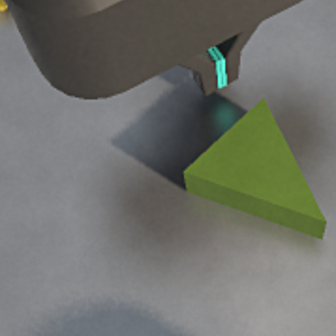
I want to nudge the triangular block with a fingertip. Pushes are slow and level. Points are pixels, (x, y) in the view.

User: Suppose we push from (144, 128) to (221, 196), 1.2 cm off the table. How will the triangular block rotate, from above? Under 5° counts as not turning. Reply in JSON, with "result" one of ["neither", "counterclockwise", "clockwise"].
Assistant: {"result": "counterclockwise"}
